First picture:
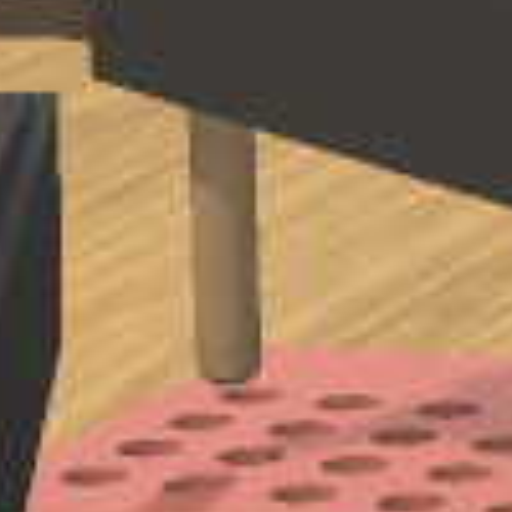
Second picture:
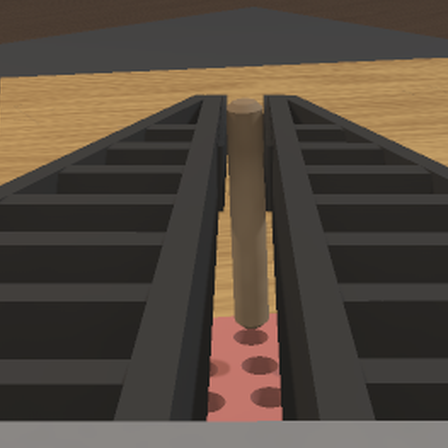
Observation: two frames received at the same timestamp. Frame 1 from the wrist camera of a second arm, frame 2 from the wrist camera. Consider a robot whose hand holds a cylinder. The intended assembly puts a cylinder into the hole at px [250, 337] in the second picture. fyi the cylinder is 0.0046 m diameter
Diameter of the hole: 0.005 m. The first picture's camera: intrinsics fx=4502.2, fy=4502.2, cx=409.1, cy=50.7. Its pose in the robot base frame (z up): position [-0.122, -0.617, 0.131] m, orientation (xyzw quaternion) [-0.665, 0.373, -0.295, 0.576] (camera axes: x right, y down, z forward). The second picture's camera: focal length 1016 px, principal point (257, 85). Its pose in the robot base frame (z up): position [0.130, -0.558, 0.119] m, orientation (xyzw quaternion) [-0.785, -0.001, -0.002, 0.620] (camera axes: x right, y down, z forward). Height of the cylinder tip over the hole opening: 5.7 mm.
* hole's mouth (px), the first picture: (149, 448)
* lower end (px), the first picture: (229, 380)
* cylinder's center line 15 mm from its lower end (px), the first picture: (222, 174)
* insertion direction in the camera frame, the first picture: [0.04, 0.99, 0.16]
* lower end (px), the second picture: (252, 323)
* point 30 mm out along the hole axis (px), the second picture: (251, 134)
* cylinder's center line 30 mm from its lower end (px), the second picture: (244, 109)
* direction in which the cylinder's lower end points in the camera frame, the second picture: [0.03, 0.96, 0.27]
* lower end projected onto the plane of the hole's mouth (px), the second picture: (251, 362)
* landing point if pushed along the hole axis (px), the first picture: (232, 458)
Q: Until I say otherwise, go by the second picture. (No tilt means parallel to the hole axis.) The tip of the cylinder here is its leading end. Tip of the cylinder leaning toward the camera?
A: No
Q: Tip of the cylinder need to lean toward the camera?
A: Yes
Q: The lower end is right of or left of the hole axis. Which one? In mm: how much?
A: right, 0.1 mm
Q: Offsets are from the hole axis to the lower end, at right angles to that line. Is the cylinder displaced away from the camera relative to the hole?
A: No
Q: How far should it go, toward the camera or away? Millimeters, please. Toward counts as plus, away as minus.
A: -7.3 mm
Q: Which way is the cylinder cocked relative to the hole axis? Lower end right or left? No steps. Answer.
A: right
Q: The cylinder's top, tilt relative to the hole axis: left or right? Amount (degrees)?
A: left, 2°
